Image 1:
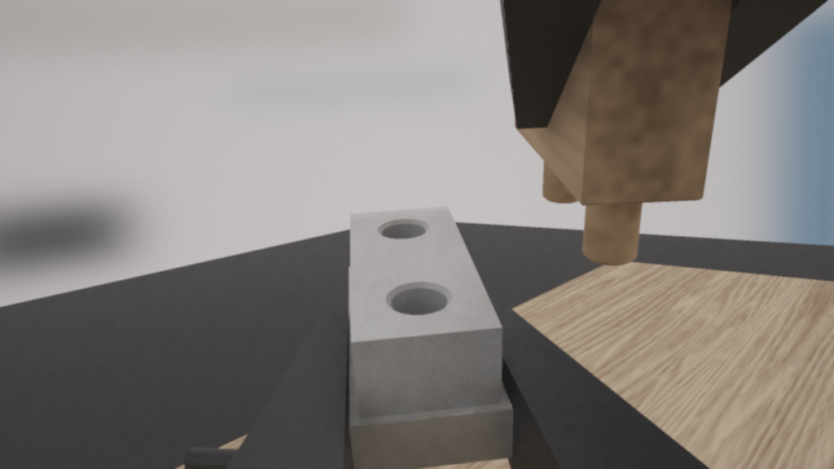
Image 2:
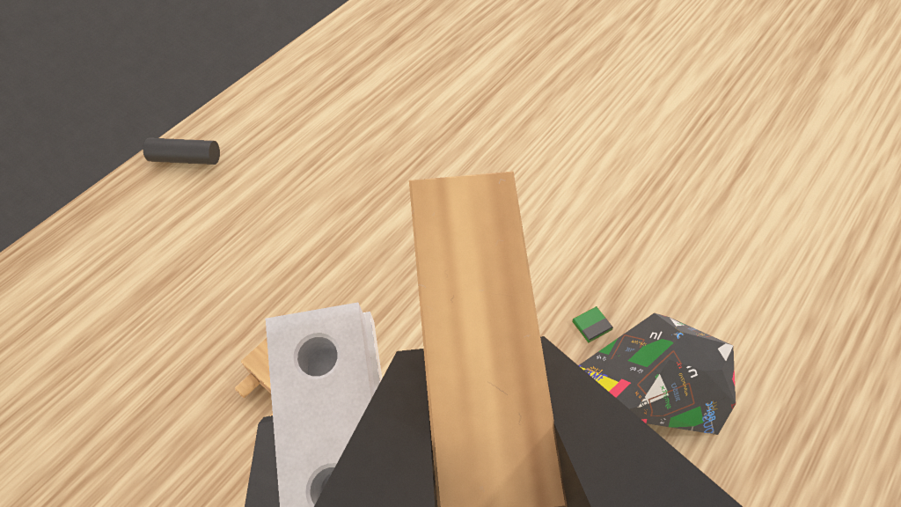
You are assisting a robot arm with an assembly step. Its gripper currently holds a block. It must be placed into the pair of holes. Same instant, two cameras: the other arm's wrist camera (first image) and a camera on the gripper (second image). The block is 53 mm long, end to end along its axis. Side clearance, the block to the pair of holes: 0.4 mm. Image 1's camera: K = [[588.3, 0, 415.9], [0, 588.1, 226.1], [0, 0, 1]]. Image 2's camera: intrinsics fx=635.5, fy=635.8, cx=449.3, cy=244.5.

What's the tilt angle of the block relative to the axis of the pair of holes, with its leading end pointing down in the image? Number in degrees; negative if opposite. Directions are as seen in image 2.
1
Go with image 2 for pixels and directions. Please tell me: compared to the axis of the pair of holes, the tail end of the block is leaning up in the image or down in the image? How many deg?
up, 1 degree
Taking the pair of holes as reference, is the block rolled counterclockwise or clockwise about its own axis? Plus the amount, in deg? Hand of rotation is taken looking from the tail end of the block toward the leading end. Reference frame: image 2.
clockwise, 5 degrees
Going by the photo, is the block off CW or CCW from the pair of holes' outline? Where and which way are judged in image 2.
It's off 5° CW.
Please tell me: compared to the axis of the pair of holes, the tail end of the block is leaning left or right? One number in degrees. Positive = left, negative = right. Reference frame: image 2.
0
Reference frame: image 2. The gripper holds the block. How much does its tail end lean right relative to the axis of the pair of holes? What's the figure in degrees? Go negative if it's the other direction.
0
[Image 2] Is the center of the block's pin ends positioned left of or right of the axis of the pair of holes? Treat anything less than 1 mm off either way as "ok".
right
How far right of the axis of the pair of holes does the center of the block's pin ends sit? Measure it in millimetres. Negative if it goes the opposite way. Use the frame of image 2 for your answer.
33
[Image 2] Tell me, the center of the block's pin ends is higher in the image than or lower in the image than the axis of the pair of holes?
higher
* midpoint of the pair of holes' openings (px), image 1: (410, 258)
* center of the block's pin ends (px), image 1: (582, 223)
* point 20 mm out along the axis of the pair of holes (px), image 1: (404, 155)
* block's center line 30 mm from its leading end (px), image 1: (594, 60)
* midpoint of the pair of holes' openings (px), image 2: (323, 420)
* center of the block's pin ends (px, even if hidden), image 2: (468, 390)
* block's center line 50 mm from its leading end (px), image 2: (479, 331)
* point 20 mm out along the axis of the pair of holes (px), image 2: (305, 408)
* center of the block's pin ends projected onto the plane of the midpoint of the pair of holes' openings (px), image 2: (467, 393)
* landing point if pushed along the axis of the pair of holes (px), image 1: (581, 243)
